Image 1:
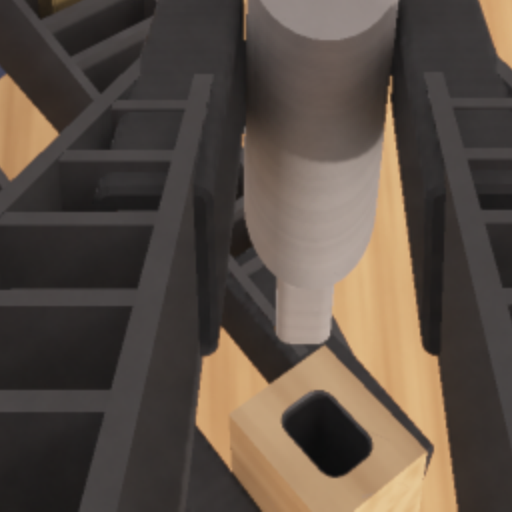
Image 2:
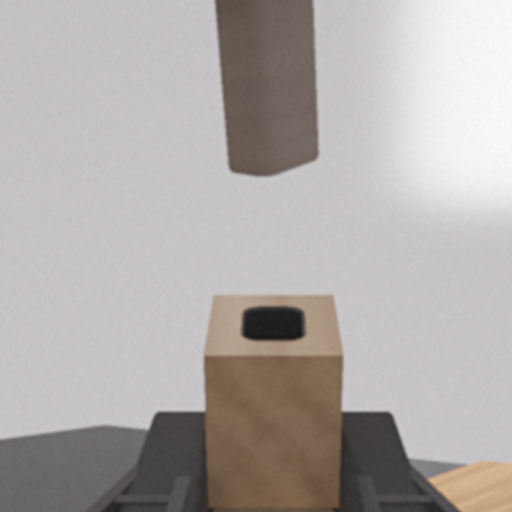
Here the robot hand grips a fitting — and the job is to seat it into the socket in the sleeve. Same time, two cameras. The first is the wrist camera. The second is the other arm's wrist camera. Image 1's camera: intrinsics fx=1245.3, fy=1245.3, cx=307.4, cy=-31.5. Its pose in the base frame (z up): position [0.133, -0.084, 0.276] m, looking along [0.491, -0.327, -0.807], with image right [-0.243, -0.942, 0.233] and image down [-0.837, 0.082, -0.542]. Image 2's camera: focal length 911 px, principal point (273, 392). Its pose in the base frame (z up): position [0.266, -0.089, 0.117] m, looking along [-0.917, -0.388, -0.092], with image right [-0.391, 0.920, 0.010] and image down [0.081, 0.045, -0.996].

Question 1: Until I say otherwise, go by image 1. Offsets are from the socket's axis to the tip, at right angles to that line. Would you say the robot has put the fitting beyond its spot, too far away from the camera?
Yes
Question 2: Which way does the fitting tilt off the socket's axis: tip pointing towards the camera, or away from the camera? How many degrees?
Towards, 3°
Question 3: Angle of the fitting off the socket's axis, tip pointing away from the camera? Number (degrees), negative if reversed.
-3
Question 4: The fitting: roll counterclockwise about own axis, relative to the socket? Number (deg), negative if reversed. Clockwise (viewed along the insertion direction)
-40
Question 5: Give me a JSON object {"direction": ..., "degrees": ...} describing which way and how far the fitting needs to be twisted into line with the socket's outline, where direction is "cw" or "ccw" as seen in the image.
{"direction": "ccw", "degrees": 40}
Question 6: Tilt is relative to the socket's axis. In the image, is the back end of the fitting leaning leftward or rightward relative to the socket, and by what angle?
Rightward, 2°
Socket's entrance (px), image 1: (326, 432)
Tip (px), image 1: (302, 310)
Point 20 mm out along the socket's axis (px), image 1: (330, 340)
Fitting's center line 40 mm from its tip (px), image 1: (318, 52)
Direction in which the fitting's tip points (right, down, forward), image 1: [-0.04, 0.81, 0.59]
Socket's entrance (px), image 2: (273, 322)
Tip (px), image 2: (274, 165)
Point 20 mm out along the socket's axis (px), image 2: (273, 161)
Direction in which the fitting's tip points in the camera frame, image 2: [0.06, 0.88, 0.46]
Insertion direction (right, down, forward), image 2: [0.00, 0.90, 0.45]
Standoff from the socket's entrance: 2.07 cm
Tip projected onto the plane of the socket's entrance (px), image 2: (274, 338)
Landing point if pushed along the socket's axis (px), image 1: (301, 406)
